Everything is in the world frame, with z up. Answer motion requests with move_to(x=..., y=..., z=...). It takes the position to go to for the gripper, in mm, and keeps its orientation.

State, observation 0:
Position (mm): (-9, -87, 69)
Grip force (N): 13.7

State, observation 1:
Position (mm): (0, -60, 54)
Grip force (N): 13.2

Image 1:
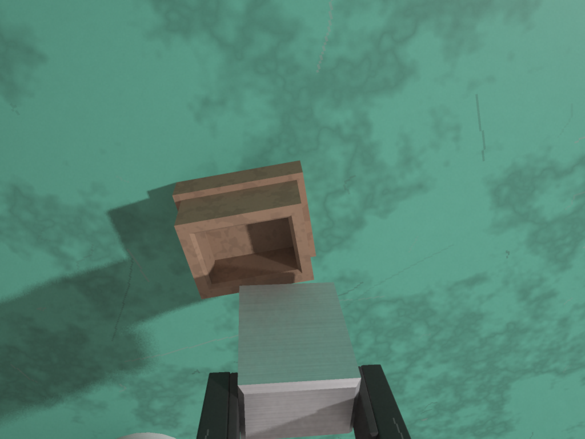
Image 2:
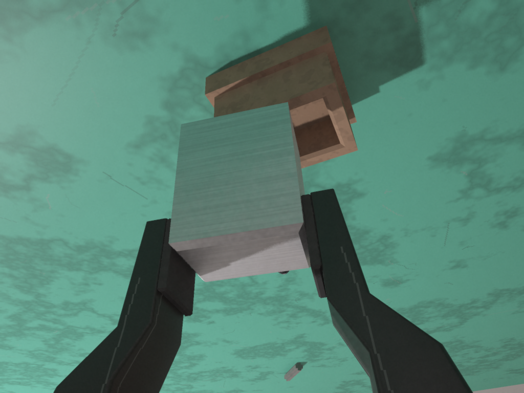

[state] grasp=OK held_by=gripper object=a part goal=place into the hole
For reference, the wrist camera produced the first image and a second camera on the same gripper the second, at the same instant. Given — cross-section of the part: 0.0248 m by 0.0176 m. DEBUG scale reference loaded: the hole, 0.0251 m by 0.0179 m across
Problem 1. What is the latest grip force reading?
13.2 N
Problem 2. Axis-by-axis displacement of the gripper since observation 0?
(9, 27, -15)
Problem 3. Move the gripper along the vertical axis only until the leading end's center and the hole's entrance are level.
move_to(x=0, y=-60, z=46)
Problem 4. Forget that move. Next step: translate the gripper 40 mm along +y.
move_to(x=0, y=-20, z=54)
